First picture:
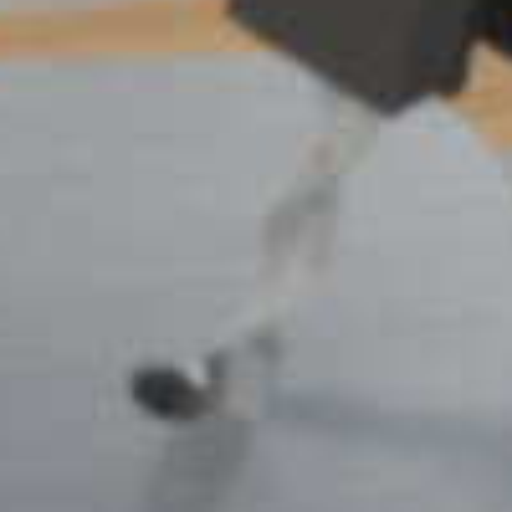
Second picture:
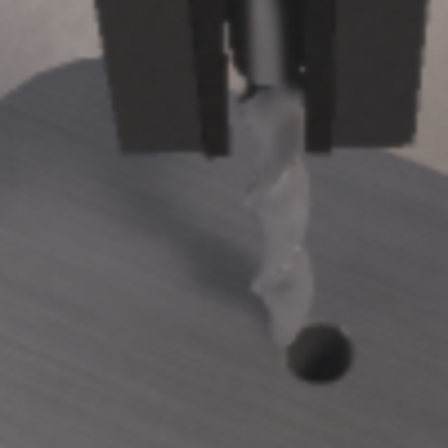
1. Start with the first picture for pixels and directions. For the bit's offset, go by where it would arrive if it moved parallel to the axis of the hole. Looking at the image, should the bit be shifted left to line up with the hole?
Yes

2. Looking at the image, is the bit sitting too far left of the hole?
No

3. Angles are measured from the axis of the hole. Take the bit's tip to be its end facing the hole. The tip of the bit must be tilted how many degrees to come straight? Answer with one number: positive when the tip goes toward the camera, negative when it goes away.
+2°

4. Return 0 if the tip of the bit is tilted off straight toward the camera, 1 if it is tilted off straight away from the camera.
1

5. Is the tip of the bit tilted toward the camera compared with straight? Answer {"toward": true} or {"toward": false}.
{"toward": false}

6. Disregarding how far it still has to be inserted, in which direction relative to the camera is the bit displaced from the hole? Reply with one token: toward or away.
away

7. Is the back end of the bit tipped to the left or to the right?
right
